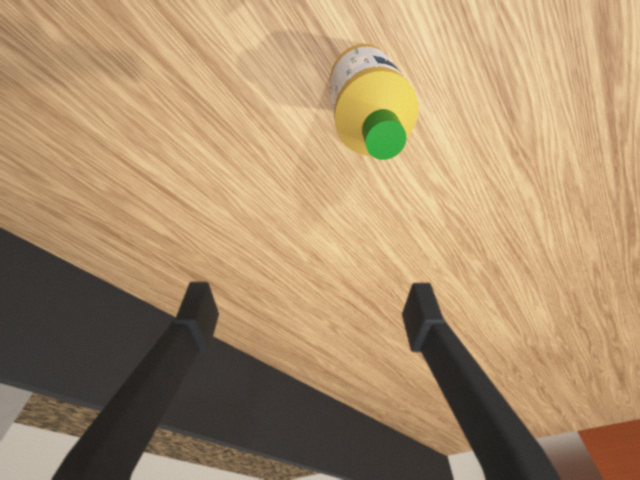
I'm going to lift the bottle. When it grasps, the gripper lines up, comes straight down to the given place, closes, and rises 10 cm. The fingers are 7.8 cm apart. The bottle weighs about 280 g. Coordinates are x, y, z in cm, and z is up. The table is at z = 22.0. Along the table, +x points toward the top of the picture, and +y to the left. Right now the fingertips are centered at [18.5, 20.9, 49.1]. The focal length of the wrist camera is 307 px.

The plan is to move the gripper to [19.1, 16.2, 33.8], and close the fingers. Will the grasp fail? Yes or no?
No

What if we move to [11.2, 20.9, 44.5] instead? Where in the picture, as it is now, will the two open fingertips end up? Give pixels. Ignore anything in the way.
[255, 309] and [371, 310]

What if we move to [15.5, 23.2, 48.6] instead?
[182, 328] and [344, 328]

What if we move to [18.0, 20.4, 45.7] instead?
[244, 248] and [399, 249]

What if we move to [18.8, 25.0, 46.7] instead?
[134, 252] and [307, 253]

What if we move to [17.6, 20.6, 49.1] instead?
[227, 310] and [410, 311]

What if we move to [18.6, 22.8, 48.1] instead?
[175, 278] and [358, 279]

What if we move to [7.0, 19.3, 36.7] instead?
[290, 267] and [371, 268]

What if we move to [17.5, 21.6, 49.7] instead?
[199, 326] and [388, 326]
